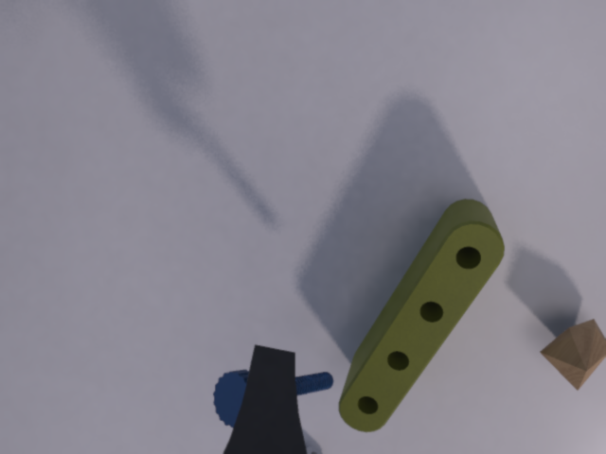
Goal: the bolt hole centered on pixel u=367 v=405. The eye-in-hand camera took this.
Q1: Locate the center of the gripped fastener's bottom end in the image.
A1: (326, 380)

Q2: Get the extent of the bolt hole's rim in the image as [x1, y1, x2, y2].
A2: [357, 396, 378, 414]

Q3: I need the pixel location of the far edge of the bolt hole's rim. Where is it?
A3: (365, 413)

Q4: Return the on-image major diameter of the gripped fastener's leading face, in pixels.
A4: 18 px

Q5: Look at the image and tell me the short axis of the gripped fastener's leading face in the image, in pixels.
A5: 14 px

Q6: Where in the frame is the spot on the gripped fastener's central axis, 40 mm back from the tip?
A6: (245, 396)

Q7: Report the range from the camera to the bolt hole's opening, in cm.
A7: 18.3 cm

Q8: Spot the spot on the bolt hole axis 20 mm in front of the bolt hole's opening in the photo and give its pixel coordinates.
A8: (359, 443)

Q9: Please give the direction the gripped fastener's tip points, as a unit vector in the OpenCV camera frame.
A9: [0.60, 0.14, 0.78]

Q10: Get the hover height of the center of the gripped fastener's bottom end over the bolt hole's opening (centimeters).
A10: 0.69 cm

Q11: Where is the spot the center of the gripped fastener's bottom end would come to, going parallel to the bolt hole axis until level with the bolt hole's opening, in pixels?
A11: (331, 369)

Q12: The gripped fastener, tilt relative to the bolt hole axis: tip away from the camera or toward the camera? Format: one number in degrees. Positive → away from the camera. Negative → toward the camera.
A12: +16.5

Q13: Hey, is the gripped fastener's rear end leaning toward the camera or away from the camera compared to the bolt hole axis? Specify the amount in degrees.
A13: Toward, 16.5 deg

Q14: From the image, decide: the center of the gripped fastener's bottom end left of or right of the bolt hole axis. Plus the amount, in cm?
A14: Left, 1.59 cm

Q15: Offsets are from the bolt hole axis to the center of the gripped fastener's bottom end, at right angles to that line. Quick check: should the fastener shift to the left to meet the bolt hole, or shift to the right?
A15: It should shift to the right.

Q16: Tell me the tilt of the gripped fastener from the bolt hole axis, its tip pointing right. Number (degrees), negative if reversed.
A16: +27.6

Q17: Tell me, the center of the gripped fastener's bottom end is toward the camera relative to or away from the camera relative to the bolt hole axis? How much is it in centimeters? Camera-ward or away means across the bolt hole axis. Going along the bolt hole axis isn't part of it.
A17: Toward, 0.90 cm

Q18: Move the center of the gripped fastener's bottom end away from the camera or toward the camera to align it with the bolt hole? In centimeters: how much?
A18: Away, 0.90 cm
